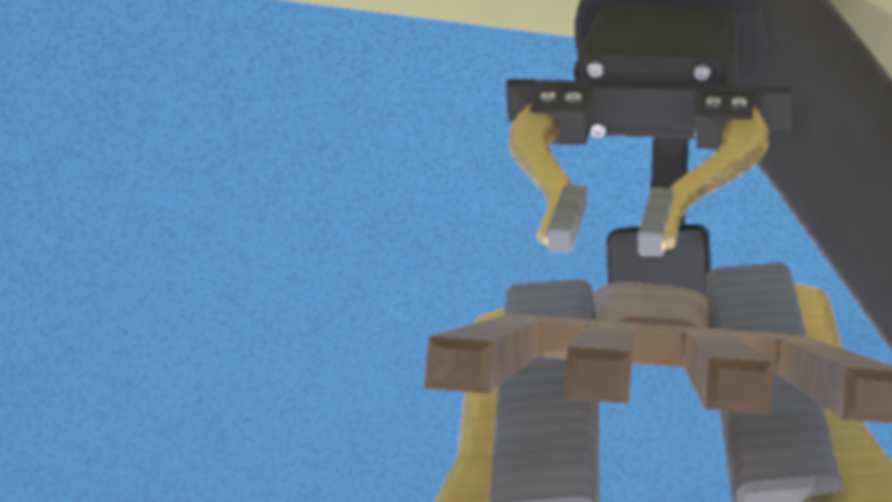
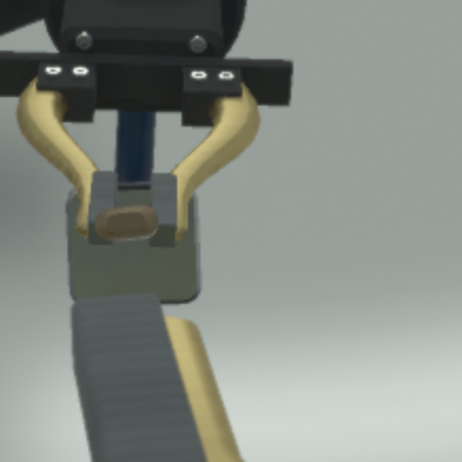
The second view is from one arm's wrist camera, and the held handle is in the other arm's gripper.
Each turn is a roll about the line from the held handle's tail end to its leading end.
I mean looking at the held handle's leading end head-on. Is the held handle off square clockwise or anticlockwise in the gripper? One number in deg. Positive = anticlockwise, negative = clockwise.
+9
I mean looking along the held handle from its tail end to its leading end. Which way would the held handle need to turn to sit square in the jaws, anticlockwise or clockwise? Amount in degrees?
Anticlockwise, 9°
